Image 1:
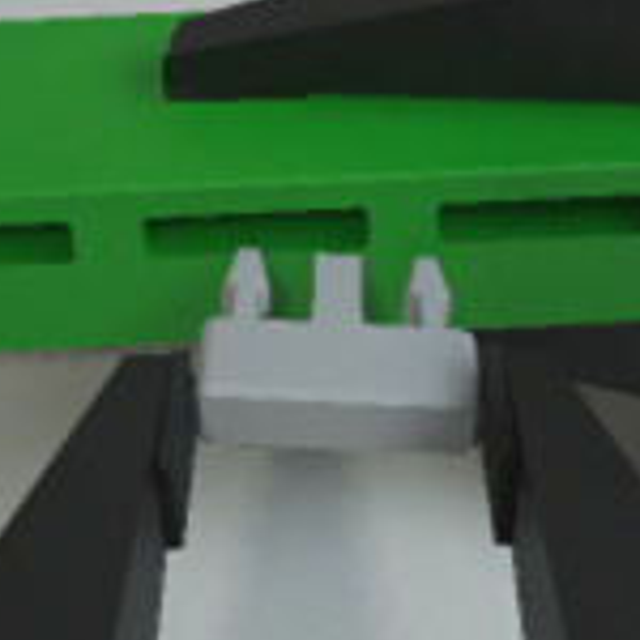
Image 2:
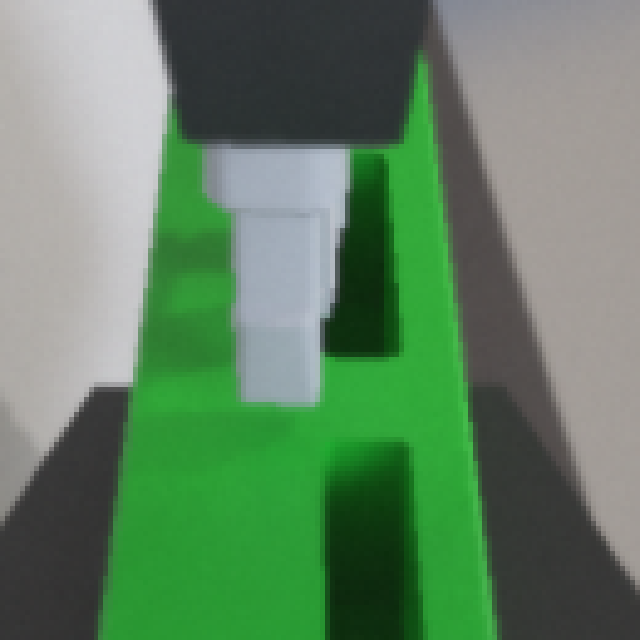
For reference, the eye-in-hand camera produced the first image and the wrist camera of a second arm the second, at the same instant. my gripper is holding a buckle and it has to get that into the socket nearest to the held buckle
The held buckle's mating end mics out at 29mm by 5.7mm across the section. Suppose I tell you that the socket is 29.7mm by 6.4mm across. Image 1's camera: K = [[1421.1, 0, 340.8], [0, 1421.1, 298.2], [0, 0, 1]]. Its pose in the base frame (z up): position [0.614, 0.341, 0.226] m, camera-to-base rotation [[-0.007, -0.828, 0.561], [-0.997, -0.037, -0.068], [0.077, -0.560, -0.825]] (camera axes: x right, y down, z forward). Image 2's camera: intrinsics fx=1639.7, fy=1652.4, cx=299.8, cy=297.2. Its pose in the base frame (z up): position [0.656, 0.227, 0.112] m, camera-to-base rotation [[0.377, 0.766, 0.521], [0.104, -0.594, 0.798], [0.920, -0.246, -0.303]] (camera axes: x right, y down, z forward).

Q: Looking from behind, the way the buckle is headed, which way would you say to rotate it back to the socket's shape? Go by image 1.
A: Counterclockwise.

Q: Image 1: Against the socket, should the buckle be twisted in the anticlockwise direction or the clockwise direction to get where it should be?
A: anticlockwise

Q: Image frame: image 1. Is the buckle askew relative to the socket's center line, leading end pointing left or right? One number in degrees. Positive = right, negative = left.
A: 2

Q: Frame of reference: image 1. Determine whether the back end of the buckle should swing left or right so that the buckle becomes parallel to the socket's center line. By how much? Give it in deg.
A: right, 2°

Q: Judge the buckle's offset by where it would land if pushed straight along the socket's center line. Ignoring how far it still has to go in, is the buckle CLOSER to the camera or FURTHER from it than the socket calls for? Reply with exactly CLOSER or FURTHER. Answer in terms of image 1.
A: FURTHER

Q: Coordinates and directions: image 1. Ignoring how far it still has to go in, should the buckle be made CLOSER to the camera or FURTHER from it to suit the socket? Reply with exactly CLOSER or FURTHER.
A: CLOSER

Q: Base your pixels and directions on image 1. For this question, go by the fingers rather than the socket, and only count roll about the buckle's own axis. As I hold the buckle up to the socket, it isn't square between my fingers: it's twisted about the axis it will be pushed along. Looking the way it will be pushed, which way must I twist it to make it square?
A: Counterclockwise

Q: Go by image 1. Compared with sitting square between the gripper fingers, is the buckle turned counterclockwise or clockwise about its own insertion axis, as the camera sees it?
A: Clockwise
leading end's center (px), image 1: [335, 271]
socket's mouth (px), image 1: [255, 233]
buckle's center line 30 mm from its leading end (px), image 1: [337, 413]
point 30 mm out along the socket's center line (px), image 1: [252, 369]
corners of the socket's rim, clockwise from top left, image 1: [140, 218], [368, 207], [369, 248], [145, 259]
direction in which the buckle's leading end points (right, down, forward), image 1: [-0.01, -0.56, 0.83]
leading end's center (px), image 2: [296, 297]
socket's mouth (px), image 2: [356, 246]
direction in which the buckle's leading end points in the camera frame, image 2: [0.00, 0.82, 0.58]
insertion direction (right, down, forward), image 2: [0.00, 0.80, 0.60]
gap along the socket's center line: 2 mm
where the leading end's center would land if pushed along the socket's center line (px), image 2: [296, 321]
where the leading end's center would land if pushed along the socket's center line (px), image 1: [335, 262]
